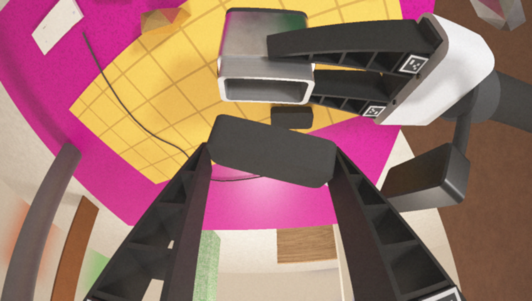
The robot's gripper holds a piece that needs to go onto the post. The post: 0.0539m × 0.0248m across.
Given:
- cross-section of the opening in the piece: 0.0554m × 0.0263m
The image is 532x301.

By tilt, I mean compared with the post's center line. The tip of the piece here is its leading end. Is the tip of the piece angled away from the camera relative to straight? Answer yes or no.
yes
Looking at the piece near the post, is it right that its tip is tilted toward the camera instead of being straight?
No
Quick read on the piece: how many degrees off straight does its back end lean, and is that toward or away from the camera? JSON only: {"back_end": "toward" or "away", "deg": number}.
{"back_end": "toward", "deg": 2.0}
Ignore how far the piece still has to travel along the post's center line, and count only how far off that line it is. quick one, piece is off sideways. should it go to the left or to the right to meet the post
to the left
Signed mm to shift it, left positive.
4.7 mm
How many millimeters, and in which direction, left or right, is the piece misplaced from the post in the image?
4.7 mm, right
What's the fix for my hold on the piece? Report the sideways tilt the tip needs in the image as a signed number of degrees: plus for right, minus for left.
-13.1°
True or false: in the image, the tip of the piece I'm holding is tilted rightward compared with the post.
True
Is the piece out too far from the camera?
No
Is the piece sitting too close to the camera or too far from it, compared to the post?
Too close
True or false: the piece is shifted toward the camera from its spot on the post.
True
